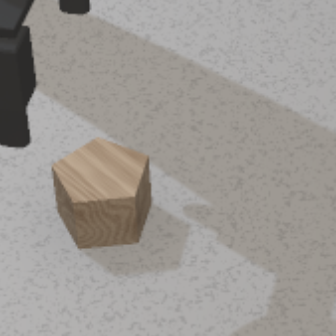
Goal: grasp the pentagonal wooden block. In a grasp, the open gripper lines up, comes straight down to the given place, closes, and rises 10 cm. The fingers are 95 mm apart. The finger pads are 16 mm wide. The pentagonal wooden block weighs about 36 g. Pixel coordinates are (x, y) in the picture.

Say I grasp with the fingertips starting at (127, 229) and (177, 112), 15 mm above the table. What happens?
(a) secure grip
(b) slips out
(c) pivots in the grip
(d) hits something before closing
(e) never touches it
b
